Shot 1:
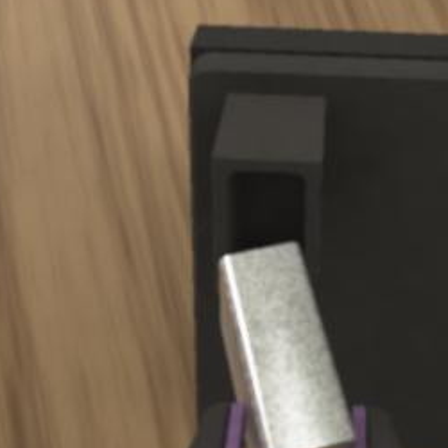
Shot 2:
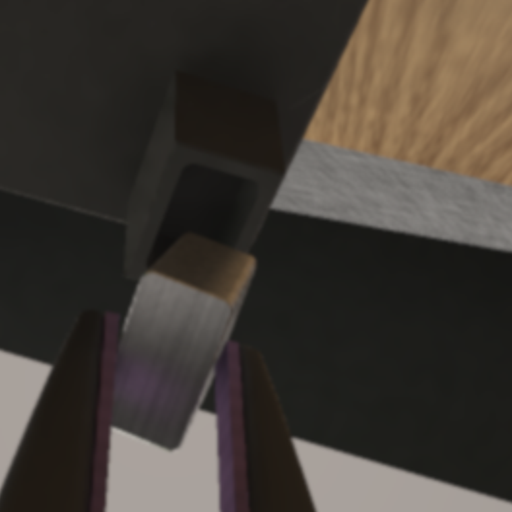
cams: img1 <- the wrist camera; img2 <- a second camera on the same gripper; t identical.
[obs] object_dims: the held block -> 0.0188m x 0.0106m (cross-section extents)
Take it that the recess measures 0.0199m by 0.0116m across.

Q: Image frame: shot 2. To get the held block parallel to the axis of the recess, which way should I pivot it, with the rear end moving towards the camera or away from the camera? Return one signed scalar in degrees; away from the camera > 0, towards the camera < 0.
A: 26.8
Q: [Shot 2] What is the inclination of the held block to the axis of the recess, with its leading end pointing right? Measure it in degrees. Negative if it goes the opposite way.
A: 8.8
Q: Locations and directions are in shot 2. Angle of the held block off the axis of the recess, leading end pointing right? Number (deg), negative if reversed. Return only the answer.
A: 8.8
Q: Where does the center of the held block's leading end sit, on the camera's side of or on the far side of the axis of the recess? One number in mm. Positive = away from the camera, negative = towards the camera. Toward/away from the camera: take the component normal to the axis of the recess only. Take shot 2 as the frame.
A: 1.7
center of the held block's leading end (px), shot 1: [258, 286]
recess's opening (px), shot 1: [266, 228]
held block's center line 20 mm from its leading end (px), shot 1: [295, 431]
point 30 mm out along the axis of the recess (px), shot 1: [247, 372]
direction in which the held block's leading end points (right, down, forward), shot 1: [-0.27, -0.69, 0.67]
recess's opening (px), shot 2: [201, 228]
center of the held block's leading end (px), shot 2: [197, 309]
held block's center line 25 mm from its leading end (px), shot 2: [163, 361]
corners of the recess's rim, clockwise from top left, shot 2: [185, 160], [264, 183], [215, 289], [142, 270]
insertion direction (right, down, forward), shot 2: [0.01, -0.70, 0.71]
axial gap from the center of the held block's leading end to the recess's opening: 15.9 mm
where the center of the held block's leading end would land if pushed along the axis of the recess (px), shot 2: [196, 238]
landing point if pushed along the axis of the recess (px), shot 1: [267, 217]
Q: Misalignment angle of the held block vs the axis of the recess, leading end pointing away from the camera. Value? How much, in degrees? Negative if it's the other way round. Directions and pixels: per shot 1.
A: -20.6
